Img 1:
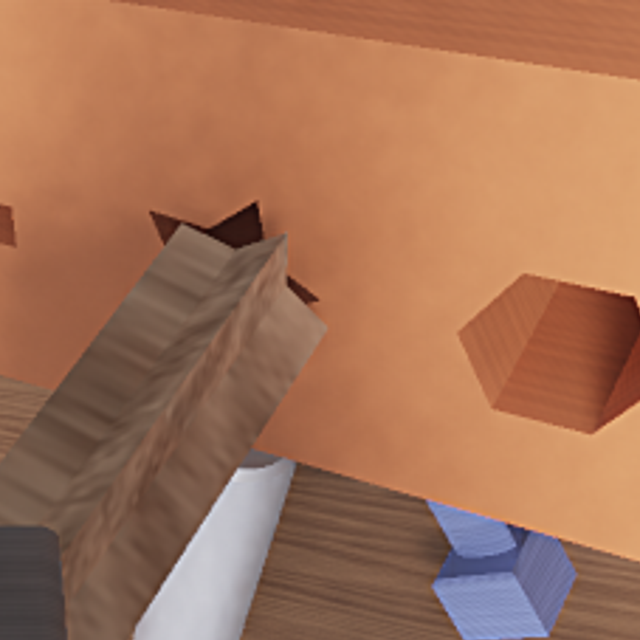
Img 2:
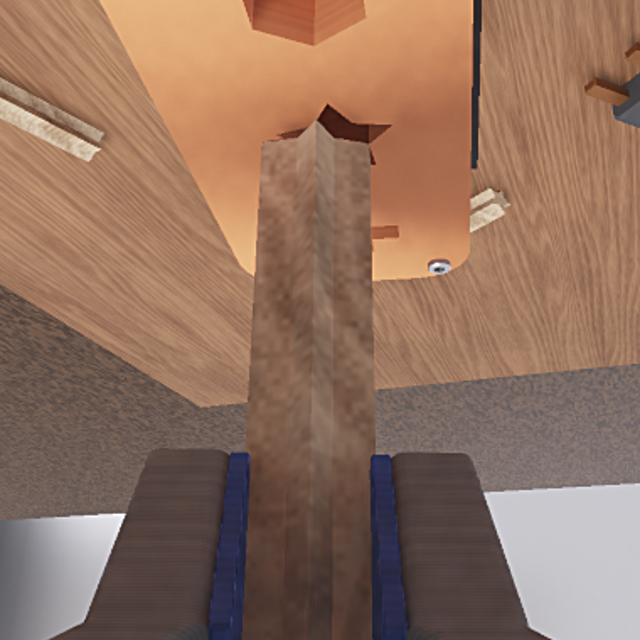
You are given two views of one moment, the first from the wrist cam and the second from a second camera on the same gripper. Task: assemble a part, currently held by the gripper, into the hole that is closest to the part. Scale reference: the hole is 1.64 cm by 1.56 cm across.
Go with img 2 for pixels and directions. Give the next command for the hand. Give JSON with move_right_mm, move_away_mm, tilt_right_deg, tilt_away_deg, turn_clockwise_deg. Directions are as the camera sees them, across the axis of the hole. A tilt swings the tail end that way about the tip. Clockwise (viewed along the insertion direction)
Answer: {"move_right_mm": 2.8, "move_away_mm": 3.0, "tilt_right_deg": 0, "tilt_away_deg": 0, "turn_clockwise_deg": -10}
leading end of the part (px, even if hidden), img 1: (244, 289)
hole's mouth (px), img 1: (223, 277)
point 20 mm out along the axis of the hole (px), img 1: (115, 428)
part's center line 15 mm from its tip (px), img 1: (162, 406)
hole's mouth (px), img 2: (336, 140)
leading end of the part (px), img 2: (315, 149)
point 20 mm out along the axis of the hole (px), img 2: (335, 267)
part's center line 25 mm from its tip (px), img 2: (312, 319)
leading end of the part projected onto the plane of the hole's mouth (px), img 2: (316, 128)
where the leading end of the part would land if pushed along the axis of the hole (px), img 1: (262, 263)
